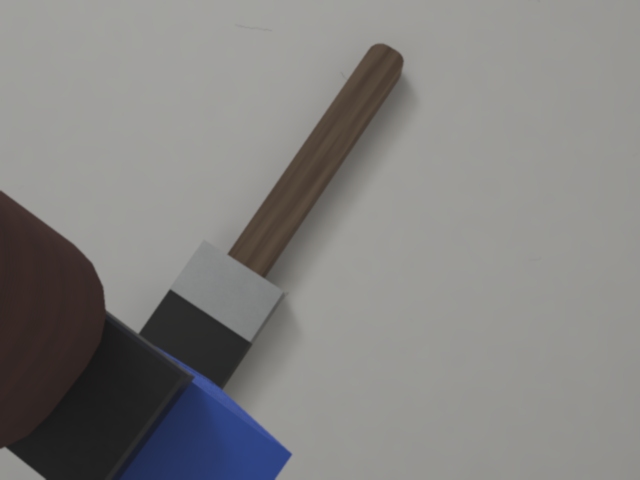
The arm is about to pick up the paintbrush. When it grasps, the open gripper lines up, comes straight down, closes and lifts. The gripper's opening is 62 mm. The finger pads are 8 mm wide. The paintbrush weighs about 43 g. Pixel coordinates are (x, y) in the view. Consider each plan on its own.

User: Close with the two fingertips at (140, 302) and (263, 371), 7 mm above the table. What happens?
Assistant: It's held firmly, and lifts cleanly.

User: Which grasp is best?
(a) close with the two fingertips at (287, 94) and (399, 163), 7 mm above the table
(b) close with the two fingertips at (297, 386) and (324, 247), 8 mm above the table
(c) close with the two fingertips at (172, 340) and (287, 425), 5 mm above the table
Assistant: (a)

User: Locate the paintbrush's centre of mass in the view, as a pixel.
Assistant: (254, 254)

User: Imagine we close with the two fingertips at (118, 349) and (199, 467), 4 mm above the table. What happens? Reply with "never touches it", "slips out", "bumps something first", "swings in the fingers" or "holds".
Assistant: slips out

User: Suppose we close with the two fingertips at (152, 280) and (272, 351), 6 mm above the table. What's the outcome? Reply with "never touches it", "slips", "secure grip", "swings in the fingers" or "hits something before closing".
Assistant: secure grip

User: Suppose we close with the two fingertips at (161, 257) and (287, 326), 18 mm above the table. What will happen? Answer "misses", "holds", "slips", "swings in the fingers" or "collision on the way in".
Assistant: misses

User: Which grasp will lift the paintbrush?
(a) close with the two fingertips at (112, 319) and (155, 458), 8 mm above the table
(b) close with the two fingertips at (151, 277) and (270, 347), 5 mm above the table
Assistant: (b)

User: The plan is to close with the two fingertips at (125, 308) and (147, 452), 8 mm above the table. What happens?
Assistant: It slips out as the fingers close.
